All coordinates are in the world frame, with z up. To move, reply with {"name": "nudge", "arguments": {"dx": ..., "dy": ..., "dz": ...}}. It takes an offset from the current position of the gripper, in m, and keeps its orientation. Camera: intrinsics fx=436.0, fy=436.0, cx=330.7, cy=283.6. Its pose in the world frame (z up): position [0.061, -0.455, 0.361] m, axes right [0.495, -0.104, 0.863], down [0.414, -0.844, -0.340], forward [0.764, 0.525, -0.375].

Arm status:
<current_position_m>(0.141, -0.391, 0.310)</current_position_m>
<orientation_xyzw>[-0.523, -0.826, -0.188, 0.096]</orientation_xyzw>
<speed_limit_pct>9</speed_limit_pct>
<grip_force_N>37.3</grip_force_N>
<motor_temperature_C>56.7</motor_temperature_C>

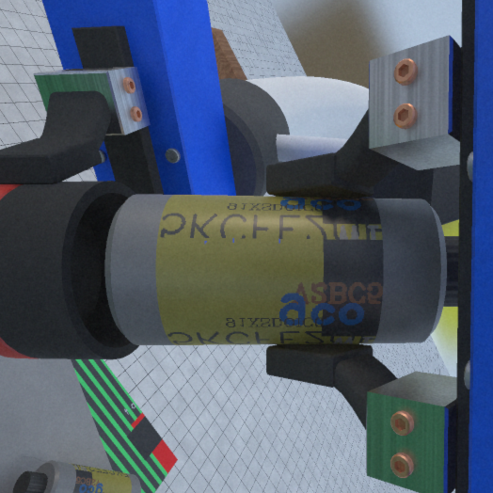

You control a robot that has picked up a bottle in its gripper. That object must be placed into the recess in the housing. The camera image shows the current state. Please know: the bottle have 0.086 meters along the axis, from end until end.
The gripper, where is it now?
(0.141, -0.391, 0.310)
